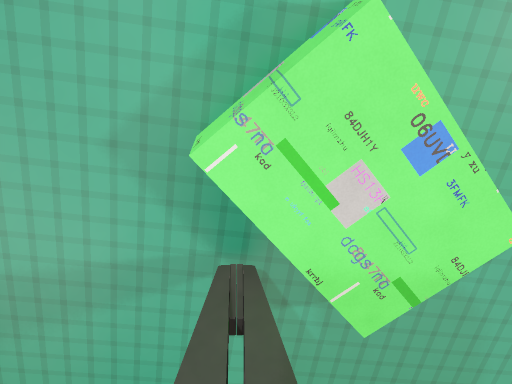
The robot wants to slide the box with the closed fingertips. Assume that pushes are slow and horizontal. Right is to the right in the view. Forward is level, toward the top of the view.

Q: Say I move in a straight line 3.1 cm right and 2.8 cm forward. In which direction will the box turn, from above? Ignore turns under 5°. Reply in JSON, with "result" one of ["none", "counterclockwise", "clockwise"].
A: {"result": "none"}

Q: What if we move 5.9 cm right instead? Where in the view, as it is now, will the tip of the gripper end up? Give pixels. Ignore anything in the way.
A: (383, 268)
